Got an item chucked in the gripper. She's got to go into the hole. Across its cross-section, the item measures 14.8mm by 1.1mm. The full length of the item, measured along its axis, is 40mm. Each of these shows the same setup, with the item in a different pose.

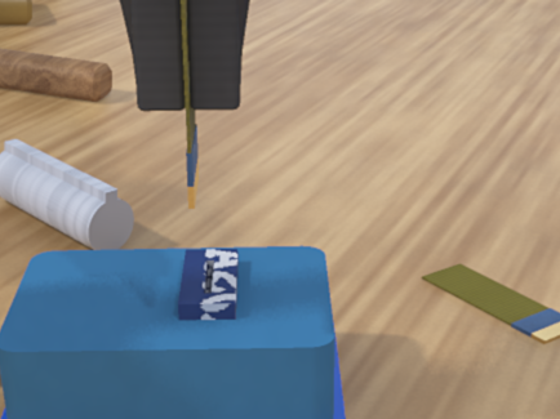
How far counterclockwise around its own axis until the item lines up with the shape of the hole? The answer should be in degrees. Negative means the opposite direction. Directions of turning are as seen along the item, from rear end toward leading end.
0
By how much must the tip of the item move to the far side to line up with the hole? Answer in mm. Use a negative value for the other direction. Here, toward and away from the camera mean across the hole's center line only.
18.9
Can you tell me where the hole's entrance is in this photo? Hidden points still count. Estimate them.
x=209, y=275

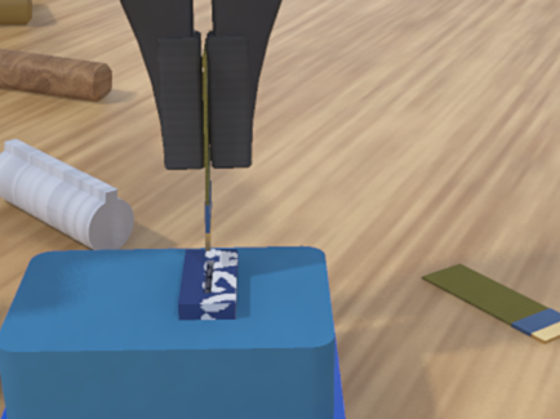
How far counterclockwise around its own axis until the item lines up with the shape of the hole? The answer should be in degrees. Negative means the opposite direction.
-1
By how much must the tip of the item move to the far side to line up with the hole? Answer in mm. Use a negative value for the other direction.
-10.6
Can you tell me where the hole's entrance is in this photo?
x=209, y=275

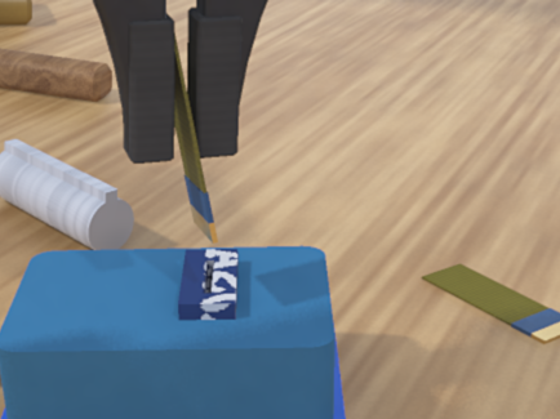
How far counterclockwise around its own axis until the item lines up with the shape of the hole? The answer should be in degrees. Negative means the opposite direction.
-18
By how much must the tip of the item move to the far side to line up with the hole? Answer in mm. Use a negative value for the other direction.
4.6
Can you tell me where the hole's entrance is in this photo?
x=209, y=275

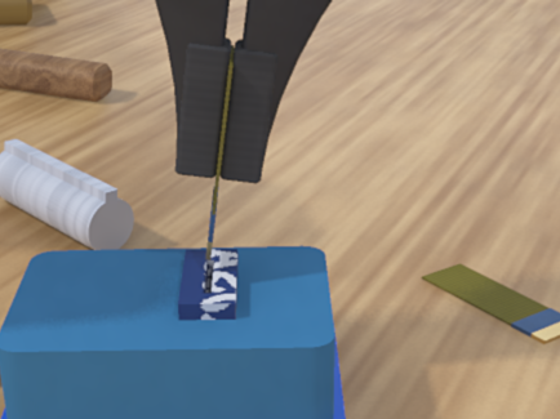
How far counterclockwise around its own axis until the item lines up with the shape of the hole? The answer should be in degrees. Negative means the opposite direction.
0
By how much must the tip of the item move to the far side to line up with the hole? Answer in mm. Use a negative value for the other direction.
-7.7
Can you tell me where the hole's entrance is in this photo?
x=209, y=275
